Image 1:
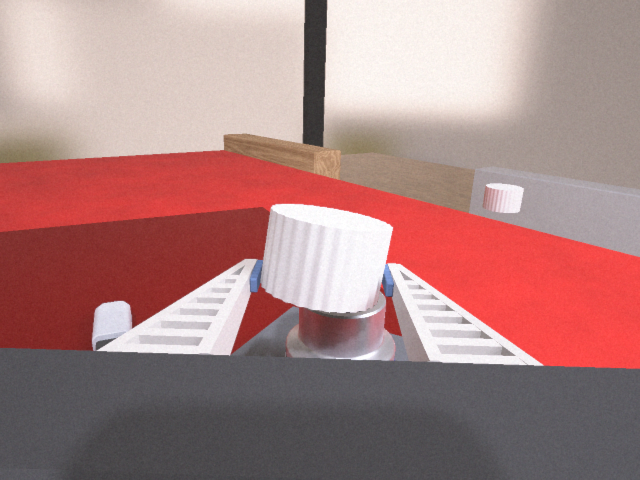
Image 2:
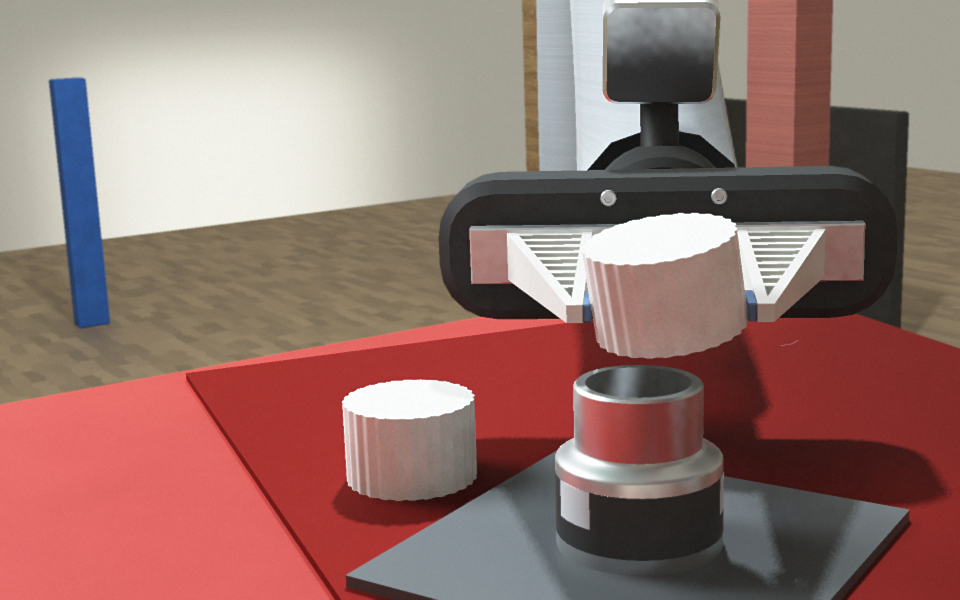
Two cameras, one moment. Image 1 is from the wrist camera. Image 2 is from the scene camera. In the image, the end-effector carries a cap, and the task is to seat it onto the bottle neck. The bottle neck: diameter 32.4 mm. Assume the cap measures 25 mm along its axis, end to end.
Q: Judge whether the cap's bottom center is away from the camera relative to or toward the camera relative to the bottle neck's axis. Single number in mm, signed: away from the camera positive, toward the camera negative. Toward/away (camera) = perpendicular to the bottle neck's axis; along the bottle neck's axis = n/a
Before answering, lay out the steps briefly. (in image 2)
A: Image 2: bottom at (671, 328), bottle neck at (638, 381)
Image 1: bottom at (319, 289), bottle neck at (342, 295)
Let g be the gap along the axis, d the offset away from image 2's camera, and s the offset to the right in image 2
s ≈ 8.5 mm
In image 2 it looks 13.9 mm out along the axis: 0.96 g + 0.29 d = 13.9
In image 1 it looks 1.9 mm out along the axis: 0.9 g - 0.44 d - 0.02 s = 1.9
Solving: g = 9.8 mm, d = 15.4 mm
Answer: 15.4
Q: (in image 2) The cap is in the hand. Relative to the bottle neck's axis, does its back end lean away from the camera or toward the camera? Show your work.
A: If it were straight, the cap would be seen about 76° from end-on
It's seen about 69° from end-on
Its back end leans 76 - 69 = 7° toward the camera, so its bottom points away from the camera
Answer: Toward
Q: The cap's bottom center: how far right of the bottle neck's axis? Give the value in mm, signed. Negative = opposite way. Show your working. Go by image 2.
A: Bottom at (671, 328), bottle neck at (638, 381)
Gap along the axis ≈ 9.9 mm
Pushed straight on, it lands at (671, 364)
Its miss has a component of 33.8 px right
Scale that way ≈ 3.95 px/mm
Offset = 33.8 / 3.95 = 8.6 mm
Answer: 8.6
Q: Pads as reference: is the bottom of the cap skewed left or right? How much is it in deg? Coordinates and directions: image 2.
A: Right, 8 degrees
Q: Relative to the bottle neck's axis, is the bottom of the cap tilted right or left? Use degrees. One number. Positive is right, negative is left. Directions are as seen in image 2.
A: 8
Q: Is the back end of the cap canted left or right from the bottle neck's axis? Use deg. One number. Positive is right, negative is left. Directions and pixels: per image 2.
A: -8
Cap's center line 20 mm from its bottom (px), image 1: (329, 230)
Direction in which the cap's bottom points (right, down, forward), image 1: [-0.16, 0.96, 0.21]
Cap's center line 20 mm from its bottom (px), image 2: (661, 255)
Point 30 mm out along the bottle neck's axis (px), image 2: (637, 264)
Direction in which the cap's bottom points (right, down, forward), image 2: [0.18, 0.93, 0.32]
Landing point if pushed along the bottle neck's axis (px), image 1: (318, 315)
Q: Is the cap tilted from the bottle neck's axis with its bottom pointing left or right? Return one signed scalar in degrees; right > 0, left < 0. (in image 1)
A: -8
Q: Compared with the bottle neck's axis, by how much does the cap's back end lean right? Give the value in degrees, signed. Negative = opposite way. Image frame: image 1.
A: 8
